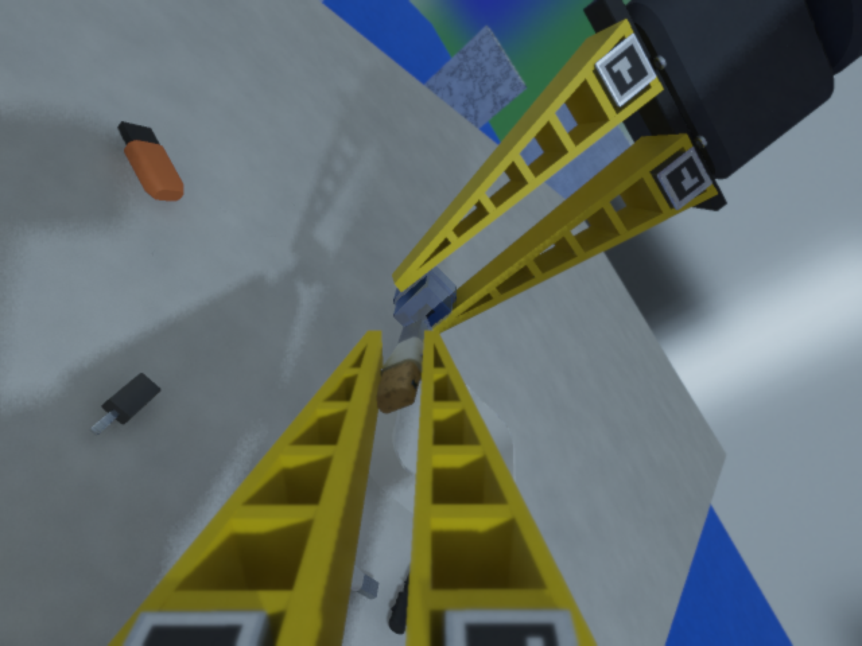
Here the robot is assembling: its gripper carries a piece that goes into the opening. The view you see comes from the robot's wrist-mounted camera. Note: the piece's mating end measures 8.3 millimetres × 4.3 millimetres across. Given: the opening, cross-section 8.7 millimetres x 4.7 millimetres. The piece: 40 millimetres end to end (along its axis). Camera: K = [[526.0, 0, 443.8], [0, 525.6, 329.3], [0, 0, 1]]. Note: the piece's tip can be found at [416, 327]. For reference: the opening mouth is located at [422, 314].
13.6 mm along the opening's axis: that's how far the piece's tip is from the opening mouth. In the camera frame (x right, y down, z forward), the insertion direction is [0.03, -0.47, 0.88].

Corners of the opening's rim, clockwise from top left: [409, 317], [426, 303], [434, 312], [418, 325]
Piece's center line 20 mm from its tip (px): [406, 360]
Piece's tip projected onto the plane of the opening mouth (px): [418, 310]
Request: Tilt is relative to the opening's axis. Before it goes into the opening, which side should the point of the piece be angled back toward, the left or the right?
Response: It should be angled back toward the left.
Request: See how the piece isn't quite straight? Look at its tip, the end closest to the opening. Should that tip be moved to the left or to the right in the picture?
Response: Left
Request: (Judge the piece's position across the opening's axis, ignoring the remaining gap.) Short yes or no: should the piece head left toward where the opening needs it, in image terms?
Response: No
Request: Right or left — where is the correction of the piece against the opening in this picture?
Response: Right
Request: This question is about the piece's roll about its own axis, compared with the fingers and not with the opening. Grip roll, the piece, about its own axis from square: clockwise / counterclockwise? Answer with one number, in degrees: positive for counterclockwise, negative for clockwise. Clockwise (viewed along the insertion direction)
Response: 30.8
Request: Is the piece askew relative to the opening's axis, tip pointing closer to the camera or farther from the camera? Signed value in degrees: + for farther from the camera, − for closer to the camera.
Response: -5.9
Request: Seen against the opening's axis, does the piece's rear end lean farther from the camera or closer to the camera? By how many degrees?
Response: 5.9° farther
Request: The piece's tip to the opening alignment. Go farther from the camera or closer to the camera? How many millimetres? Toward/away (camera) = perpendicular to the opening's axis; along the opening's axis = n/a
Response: 1.5 mm farther
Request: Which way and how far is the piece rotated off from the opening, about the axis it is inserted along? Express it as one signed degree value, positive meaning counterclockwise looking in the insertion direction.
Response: -12.6°
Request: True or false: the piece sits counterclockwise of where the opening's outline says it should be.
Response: False.
